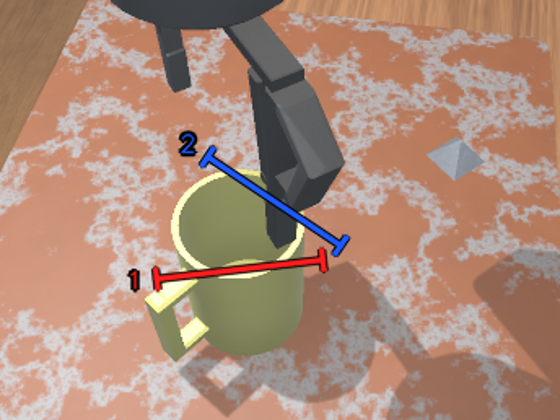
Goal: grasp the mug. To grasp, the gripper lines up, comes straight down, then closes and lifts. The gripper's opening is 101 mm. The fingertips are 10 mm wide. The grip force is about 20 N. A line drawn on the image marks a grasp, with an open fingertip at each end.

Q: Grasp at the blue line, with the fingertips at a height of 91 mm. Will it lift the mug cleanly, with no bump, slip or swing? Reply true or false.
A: false
